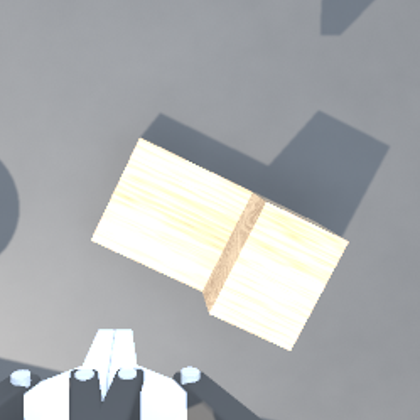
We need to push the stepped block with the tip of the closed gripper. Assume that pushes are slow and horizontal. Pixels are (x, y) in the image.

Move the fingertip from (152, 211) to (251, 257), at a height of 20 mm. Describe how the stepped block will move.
It slides along with almost no turn.
